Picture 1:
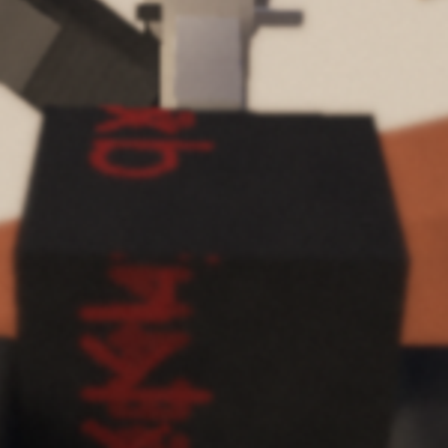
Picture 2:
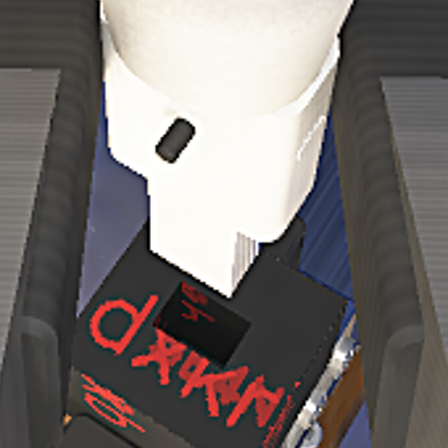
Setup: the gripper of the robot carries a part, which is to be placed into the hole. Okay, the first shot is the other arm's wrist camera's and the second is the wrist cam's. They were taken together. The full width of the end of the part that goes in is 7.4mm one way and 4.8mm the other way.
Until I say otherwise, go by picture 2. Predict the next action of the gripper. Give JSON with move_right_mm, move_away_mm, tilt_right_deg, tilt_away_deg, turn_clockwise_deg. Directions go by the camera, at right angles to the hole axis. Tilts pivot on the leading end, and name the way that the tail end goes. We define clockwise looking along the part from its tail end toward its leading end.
{"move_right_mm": 0.0, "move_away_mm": 0.0, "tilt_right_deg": 0, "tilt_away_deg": 0, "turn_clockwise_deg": 0}
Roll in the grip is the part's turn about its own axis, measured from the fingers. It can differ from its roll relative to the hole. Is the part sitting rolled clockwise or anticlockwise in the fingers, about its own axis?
clockwise
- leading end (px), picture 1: (206, 146)
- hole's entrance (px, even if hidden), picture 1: (207, 262)
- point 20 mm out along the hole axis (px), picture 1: (205, 123)
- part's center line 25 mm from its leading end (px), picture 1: (206, 17)
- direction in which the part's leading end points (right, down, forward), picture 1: [-0.01, 0.54, -0.84]
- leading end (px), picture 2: (205, 250)
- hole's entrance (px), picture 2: (201, 324)
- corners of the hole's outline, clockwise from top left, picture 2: (181, 280), (252, 323), (222, 369), (151, 324)
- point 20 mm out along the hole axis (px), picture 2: (206, 231)
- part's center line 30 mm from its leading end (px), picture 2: (217, 49)
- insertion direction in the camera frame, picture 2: [-0.01, 0.57, 0.82]
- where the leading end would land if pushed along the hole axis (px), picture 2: (201, 323)
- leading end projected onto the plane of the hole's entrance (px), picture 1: (208, 262)
